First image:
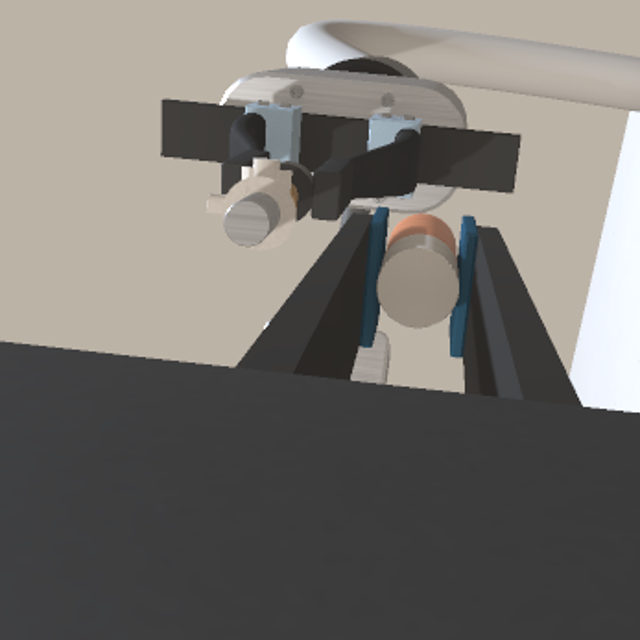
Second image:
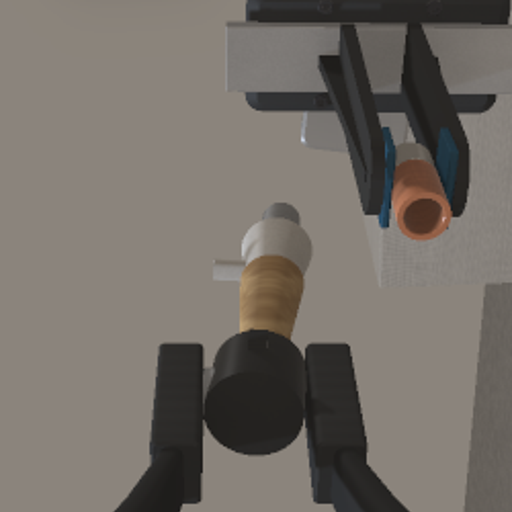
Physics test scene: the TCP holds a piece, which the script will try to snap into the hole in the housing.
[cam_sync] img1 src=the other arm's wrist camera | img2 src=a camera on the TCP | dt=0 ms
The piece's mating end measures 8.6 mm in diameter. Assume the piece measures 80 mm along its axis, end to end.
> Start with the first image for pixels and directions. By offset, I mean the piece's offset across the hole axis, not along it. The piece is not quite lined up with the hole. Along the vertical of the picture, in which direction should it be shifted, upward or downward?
Downward

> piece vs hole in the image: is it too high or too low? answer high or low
high

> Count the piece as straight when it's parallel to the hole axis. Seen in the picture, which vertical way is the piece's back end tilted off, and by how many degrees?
Down, 4°

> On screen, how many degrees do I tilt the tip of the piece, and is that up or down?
4°, down

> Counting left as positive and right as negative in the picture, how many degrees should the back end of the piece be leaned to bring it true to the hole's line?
-5°

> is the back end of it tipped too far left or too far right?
left

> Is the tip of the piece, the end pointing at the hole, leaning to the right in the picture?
Yes

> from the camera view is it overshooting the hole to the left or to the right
to the left

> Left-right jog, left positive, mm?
-32 mm
